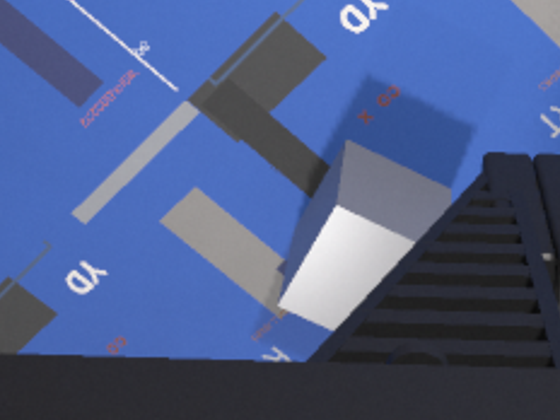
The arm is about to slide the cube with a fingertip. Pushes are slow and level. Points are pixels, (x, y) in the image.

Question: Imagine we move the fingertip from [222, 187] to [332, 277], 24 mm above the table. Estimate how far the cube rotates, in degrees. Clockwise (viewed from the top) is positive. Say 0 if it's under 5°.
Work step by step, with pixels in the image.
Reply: In the image, it goes mostly right.
The center of mass is at [369, 244]. Projected to the push's height, it's at [368, 248].
The push's line passes below the center of mass.
Pushing right, below the center of mass, turns it counterclockwise.
Answer: -40
